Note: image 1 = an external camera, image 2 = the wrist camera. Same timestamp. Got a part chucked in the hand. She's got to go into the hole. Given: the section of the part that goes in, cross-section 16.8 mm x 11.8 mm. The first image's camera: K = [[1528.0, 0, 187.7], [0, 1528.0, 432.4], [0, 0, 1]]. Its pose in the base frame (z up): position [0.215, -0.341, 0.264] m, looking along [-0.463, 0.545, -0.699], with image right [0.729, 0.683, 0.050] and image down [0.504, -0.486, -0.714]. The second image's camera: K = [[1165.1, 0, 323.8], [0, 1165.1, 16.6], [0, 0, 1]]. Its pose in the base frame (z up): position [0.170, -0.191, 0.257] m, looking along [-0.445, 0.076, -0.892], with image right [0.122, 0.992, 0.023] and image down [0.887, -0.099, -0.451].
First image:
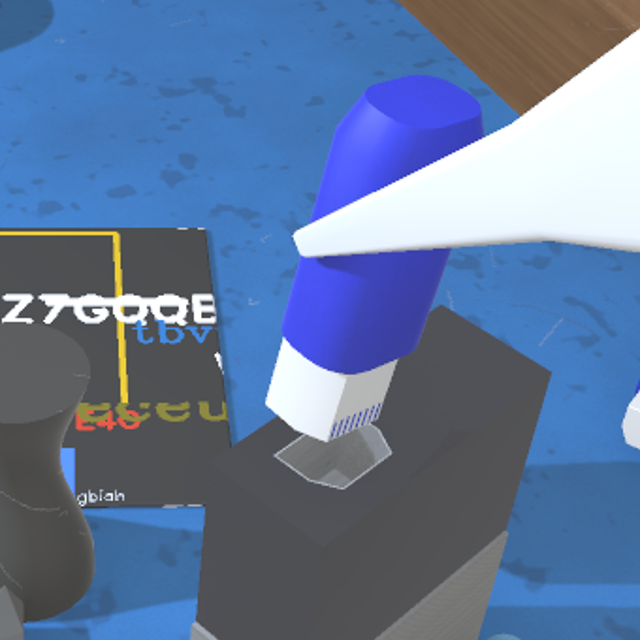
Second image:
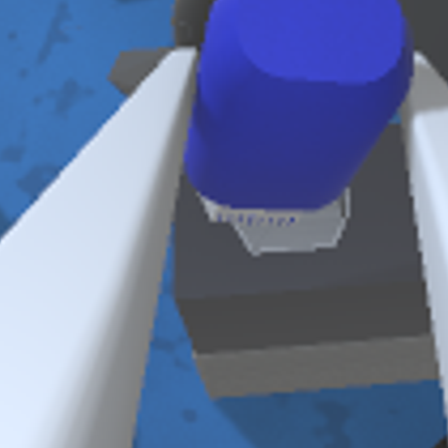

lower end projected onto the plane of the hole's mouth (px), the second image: (257, 210)
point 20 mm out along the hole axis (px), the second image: (289, 164)
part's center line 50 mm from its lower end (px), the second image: (311, 46)
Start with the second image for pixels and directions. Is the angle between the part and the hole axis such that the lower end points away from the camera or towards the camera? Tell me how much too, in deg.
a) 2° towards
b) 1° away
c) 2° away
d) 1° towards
c
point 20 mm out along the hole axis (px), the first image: (353, 361)
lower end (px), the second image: (254, 183)
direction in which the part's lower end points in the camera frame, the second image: [-0.17, 0.42, 0.89]
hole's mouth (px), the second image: (290, 208)
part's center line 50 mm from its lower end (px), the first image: (412, 137)
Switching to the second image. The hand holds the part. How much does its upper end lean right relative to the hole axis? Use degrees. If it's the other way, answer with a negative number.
+9
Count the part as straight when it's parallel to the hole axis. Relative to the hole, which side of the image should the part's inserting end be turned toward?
Right
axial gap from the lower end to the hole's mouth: 12.4 mm
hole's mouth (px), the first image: (338, 450)
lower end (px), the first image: (326, 410)
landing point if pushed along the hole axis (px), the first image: (318, 464)
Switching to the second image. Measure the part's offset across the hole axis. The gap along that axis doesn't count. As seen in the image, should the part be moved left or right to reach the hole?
Right
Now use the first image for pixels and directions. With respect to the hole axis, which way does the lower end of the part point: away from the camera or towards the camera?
towards
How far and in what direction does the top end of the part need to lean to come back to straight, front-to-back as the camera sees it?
6° toward the camera
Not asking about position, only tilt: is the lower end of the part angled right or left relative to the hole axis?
left
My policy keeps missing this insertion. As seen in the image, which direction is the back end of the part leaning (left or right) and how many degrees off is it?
Right, 7 degrees
